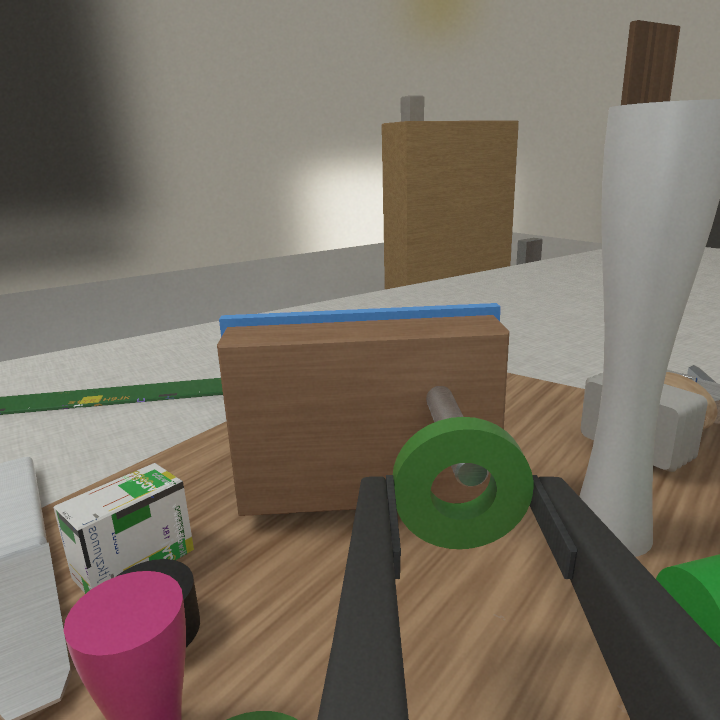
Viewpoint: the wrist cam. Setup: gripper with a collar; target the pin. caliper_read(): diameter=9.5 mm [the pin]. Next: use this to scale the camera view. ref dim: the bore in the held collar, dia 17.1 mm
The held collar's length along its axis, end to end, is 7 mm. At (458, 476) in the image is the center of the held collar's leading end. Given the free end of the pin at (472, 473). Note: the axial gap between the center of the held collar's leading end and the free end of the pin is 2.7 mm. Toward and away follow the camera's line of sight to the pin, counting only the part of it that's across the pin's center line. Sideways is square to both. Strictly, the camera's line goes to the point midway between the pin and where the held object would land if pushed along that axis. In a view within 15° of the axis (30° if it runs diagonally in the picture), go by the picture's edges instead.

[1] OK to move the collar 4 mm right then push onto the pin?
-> No. Tilt the collar's rear end 2° right, pivoting on its leading end. Then make that move, and push it straight on.
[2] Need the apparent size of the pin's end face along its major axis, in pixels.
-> 29 px
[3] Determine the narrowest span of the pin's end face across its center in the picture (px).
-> 25 px
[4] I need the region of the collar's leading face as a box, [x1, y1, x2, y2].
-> [392, 416, 525, 531]
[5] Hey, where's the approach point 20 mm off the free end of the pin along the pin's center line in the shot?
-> (491, 517)
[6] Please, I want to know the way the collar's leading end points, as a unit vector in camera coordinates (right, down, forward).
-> [-0.01, -0.34, 0.94]
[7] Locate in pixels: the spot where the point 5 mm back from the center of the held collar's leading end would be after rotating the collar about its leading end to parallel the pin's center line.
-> (462, 486)
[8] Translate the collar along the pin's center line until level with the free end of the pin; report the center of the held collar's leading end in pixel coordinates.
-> (456, 471)
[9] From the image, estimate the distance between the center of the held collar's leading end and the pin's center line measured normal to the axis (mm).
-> 5 mm
